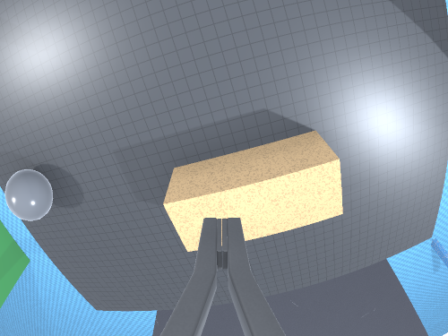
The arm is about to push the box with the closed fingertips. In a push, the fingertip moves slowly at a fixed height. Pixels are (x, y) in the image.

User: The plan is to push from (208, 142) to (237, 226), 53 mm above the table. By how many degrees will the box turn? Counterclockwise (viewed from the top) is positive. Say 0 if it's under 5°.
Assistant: 35
